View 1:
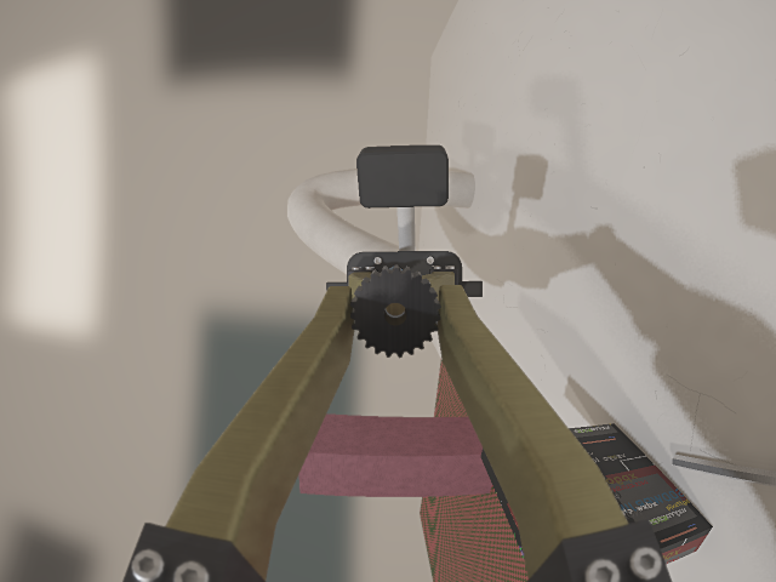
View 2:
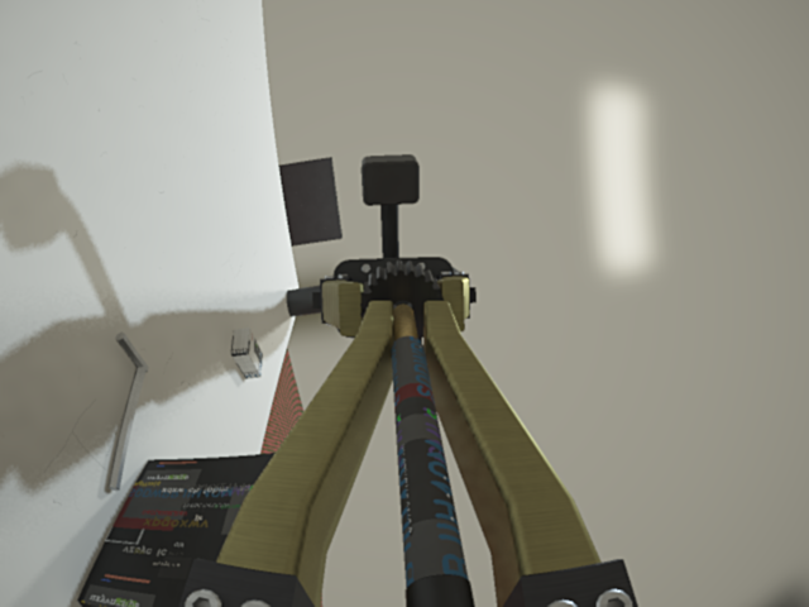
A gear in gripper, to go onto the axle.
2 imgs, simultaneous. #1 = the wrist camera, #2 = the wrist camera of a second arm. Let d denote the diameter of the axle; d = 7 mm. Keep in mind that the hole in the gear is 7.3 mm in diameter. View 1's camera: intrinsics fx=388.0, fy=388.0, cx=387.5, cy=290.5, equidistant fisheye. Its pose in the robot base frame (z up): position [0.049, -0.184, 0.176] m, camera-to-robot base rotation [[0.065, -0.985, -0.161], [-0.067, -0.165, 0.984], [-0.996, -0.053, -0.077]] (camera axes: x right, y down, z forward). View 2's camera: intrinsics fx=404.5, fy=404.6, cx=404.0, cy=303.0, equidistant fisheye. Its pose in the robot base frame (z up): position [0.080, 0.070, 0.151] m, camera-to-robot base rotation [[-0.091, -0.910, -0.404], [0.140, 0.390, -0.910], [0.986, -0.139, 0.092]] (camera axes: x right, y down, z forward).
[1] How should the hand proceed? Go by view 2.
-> It's lined up and straight, so push it straight on.
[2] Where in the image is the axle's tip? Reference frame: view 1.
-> (395, 306)
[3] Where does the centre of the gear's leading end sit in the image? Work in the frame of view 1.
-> (395, 307)
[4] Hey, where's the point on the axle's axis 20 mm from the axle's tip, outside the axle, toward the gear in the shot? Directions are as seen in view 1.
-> (395, 319)
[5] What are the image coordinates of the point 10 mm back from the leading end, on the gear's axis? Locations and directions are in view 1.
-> (395, 313)
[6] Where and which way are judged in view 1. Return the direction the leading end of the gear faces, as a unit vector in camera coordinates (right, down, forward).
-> [0.02, -0.16, 0.99]
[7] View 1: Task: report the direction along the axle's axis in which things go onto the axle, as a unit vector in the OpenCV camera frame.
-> [0.02, -0.16, 0.99]
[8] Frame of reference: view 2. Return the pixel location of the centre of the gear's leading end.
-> (402, 310)
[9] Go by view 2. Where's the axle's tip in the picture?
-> (403, 313)
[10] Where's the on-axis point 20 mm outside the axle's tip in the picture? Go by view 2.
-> (400, 291)
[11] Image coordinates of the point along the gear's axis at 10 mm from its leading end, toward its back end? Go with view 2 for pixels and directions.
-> (401, 298)
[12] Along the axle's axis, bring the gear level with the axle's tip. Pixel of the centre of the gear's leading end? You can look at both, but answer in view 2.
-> (403, 313)
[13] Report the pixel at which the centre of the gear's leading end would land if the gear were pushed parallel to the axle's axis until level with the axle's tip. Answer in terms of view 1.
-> (395, 305)
